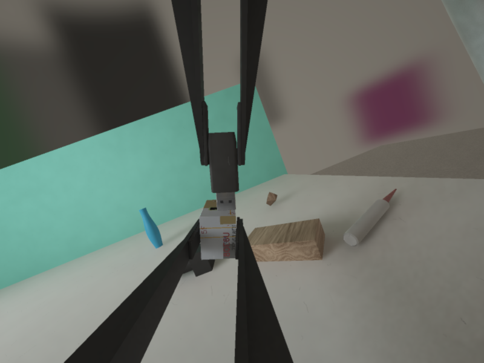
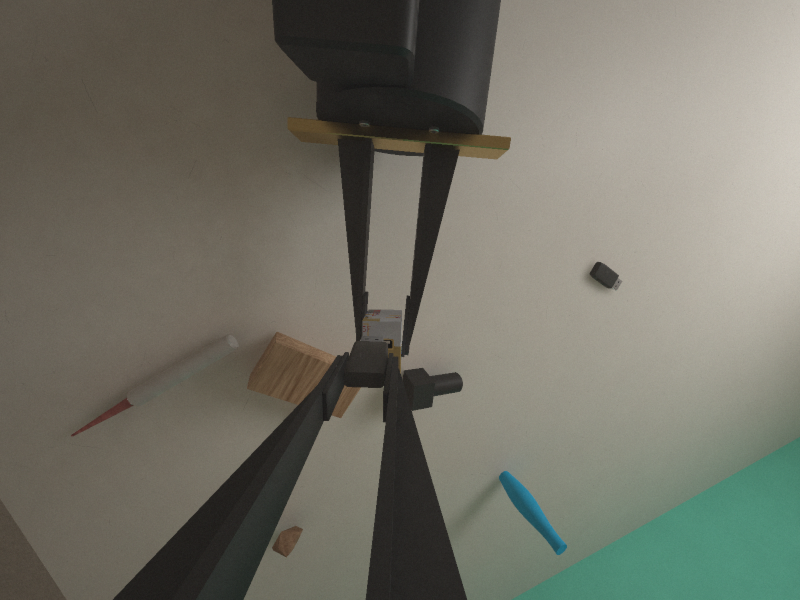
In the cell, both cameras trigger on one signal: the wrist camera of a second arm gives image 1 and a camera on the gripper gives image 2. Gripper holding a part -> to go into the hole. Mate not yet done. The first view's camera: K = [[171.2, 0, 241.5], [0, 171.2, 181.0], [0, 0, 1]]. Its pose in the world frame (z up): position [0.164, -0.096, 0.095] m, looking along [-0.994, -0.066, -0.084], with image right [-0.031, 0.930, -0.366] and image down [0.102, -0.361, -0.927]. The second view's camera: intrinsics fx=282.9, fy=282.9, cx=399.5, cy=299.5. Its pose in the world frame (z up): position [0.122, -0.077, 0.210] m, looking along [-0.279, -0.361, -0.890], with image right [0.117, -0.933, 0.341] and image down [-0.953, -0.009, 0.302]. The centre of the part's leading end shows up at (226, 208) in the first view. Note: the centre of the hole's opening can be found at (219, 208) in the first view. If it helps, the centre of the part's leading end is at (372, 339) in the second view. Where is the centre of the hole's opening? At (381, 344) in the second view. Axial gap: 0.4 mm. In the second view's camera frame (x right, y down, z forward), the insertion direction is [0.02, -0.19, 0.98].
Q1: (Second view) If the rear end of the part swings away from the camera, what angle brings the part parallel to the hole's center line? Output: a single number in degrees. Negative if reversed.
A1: 0.9

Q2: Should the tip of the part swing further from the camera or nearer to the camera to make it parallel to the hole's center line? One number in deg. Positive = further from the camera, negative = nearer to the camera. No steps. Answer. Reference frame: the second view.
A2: -0.9

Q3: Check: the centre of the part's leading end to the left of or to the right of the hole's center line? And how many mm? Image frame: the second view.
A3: left, 5.4 mm

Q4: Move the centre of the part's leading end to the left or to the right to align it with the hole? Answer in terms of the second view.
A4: right

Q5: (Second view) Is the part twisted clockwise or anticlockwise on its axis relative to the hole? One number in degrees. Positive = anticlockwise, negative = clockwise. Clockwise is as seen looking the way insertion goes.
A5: -2.0

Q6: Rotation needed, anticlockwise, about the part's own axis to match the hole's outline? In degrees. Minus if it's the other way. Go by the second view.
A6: 2.0
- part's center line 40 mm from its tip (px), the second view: (366, 371)
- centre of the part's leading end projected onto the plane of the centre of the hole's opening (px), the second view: (372, 339)
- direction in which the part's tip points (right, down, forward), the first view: [0.05, 0.98, 0.20]
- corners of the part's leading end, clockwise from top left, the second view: (361, 335), (383, 336), (383, 344), (361, 343)
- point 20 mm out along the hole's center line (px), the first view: (218, 178)
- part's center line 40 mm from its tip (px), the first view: (222, 146)
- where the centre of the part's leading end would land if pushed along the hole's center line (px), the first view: (226, 209)

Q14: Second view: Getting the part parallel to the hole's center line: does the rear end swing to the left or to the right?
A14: left

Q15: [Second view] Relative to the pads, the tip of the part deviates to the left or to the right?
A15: left
